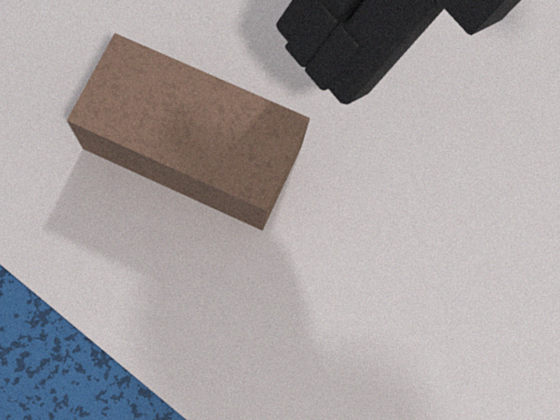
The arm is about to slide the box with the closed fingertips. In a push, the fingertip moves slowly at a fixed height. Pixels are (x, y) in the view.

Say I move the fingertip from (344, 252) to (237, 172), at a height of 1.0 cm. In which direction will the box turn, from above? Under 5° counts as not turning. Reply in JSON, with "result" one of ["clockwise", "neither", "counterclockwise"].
{"result": "neither"}

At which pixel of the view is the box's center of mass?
(190, 134)
